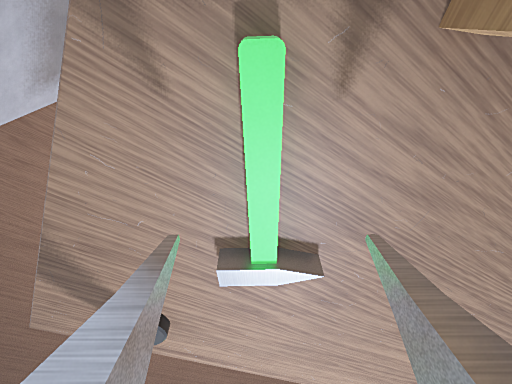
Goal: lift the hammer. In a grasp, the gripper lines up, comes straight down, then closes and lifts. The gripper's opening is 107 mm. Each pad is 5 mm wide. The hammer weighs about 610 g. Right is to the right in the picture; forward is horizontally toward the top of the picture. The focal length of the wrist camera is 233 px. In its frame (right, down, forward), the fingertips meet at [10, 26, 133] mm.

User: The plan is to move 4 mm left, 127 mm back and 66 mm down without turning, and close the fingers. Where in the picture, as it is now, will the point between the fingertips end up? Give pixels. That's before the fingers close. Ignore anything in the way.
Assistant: [260, 269]

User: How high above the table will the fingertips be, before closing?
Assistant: 11 mm

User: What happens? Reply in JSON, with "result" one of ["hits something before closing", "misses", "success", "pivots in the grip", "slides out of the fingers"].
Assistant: {"result": "slides out of the fingers"}
